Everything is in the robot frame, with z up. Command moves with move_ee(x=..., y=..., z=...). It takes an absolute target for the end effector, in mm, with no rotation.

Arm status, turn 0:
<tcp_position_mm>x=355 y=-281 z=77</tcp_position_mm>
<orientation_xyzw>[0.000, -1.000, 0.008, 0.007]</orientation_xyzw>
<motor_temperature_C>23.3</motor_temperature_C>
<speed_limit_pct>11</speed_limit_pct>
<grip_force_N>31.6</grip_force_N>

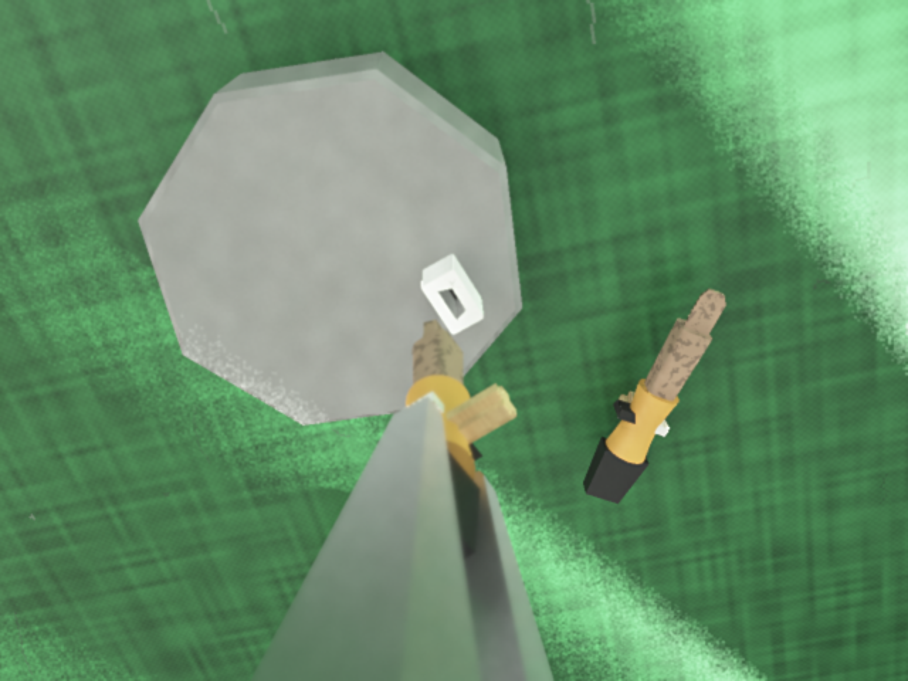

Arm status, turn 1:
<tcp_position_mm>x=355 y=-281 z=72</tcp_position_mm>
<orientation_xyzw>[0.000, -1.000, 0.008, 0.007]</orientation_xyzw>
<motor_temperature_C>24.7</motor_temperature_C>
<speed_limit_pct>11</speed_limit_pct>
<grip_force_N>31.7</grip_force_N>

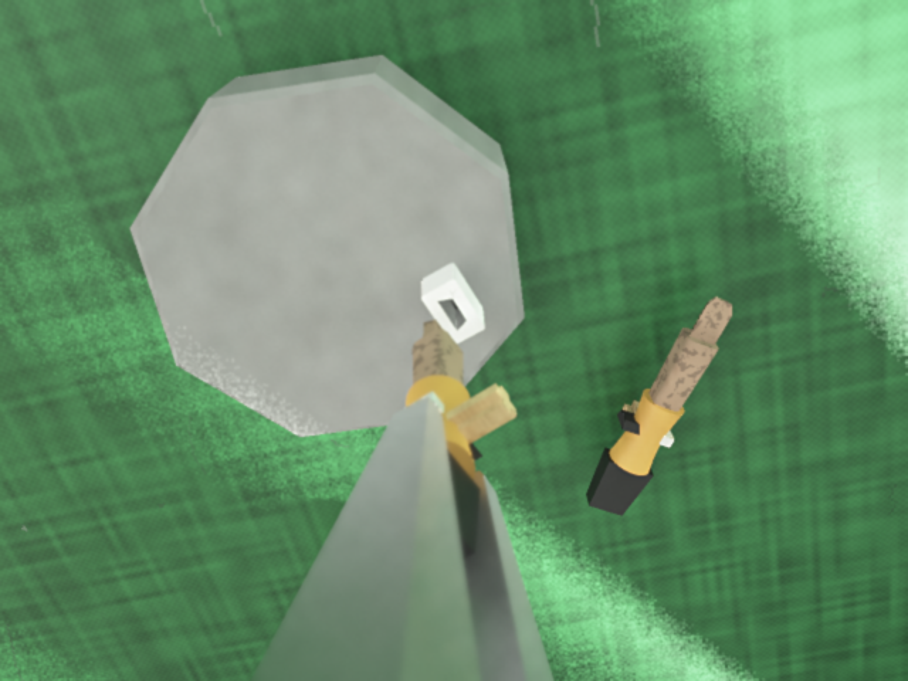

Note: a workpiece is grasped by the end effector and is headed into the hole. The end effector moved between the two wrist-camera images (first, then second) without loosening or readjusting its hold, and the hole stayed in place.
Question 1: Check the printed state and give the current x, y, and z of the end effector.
x=355 y=-281 z=72
